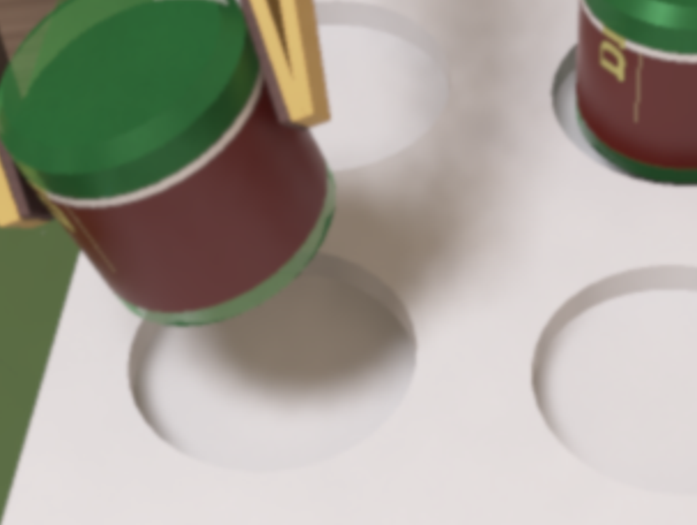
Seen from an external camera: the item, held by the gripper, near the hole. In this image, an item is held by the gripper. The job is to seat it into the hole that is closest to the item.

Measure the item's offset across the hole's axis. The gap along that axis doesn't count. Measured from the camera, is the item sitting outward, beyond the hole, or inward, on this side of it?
Outward

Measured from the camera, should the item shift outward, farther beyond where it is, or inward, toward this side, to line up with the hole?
Inward

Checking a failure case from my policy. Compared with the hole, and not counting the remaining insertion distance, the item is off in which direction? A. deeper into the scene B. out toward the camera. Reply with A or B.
A

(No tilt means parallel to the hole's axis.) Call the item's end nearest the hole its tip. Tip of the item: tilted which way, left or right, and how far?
17° to the right

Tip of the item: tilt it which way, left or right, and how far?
17° to the left

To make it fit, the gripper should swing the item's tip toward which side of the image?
Left

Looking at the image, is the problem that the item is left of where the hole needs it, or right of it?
It's left of it.
